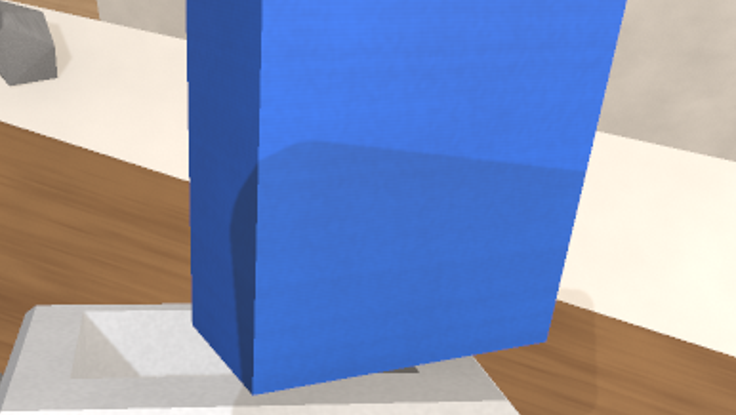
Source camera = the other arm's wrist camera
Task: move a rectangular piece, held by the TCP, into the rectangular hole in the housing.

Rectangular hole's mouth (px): (240, 339)
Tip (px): (367, 333)
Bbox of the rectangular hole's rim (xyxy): [69, 308, 419, 378]
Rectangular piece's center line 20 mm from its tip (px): (383, 178)
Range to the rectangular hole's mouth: 10.7 cm
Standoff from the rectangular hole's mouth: 0.9 mm
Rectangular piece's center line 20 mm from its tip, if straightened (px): (384, 177)
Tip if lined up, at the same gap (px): (240, 333)
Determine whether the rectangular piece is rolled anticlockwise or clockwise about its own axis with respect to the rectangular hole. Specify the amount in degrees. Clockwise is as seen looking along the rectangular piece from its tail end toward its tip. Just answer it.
17° anticlockwise
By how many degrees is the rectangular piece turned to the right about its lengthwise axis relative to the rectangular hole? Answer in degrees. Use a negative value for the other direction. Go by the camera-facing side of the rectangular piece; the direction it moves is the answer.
17
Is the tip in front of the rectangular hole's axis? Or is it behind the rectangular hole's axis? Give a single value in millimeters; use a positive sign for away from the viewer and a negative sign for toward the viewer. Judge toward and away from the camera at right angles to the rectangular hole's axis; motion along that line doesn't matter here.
2.6
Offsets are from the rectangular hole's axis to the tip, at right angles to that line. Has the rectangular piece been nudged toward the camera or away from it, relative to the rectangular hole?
Away from it
